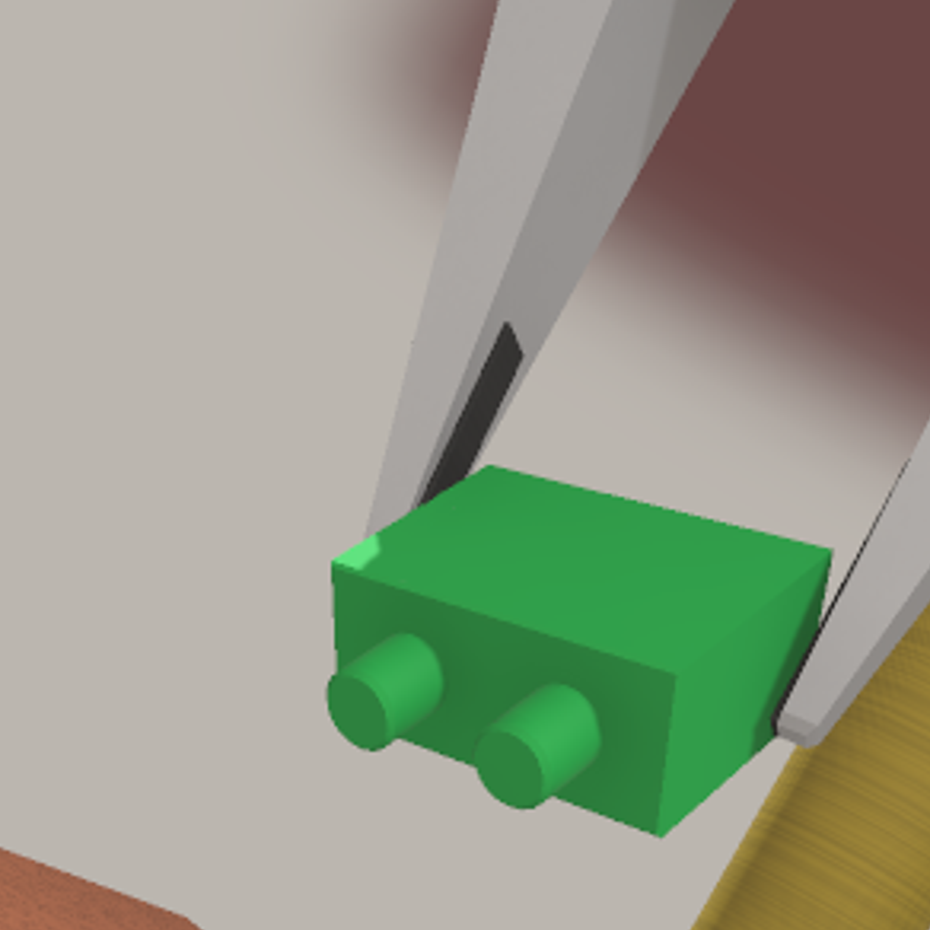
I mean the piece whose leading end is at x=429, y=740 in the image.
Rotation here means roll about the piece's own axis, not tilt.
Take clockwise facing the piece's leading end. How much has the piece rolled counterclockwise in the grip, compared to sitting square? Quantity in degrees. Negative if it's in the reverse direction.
10.4
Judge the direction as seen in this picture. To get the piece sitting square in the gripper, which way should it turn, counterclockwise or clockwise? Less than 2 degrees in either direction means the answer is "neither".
clockwise
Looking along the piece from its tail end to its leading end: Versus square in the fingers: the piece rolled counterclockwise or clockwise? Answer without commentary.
clockwise
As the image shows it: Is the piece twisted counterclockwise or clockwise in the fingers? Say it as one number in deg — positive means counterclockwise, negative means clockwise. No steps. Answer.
10.4
